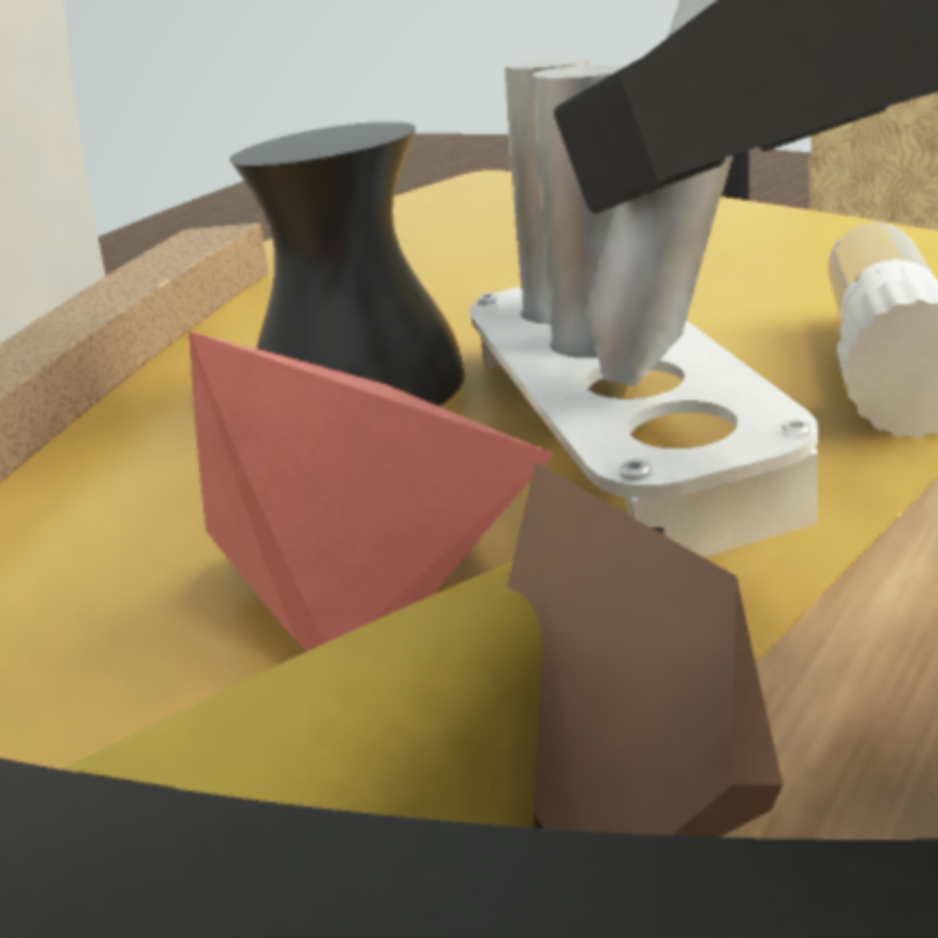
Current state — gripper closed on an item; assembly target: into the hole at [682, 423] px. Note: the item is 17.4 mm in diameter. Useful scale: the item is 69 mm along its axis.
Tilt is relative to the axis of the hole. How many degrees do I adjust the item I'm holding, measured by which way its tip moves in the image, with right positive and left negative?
18.1°
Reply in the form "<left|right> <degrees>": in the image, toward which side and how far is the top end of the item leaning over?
right 18.1
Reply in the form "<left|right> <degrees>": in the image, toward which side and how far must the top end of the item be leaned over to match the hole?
left 18.1
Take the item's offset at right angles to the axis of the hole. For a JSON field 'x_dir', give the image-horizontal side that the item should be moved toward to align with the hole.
right
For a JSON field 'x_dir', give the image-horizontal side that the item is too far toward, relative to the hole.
left
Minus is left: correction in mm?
10 mm
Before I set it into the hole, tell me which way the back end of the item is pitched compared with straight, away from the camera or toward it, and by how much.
Away from the camera by 24.5°
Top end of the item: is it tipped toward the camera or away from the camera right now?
away
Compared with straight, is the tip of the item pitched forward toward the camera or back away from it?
The tip is pitched forward toward the camera.
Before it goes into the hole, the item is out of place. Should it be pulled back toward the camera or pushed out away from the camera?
Pulled back
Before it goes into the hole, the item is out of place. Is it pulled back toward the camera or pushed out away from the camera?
Pushed out
